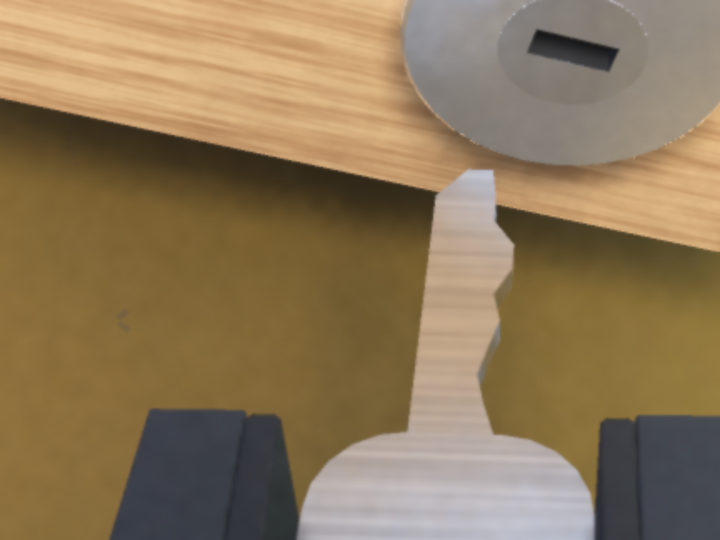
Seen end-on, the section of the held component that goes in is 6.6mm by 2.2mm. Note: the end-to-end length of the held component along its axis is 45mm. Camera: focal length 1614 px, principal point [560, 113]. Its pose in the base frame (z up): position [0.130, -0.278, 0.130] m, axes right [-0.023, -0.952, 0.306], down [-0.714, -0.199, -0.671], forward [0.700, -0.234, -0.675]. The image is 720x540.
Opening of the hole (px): [573, 50]

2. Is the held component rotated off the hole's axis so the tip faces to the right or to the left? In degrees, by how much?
Right, 2 deg

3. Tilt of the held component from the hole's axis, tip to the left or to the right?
Right

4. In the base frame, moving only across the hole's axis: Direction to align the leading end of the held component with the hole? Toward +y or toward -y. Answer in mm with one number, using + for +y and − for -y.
-5.8
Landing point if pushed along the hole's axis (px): [485, 82]

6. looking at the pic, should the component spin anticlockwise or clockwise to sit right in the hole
clockwise

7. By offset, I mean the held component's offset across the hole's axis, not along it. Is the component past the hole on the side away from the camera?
Yes

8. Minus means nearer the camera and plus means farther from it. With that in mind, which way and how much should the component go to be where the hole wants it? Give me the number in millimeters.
-4.0 mm
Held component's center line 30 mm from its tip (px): [451, 500]

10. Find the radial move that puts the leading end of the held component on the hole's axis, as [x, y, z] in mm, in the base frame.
[-0.2, -5.8, 5.8]
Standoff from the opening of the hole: 11.1 mm
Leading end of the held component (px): [480, 179]
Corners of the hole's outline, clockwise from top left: [536, 28], [619, 48], [608, 72], [526, 52]
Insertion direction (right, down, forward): [0.00, -0.71, 0.71]

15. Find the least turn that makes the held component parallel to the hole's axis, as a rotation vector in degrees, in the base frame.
[0, -2, 2]

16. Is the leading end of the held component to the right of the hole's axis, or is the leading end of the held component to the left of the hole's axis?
Left

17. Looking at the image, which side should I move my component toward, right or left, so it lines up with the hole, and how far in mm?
Right, 7.2 mm
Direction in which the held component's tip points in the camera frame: [0.03, -0.67, 0.74]

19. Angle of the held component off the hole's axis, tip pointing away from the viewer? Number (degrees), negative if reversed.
3

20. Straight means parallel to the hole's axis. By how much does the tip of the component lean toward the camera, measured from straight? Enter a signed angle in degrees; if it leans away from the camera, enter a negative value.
-3°
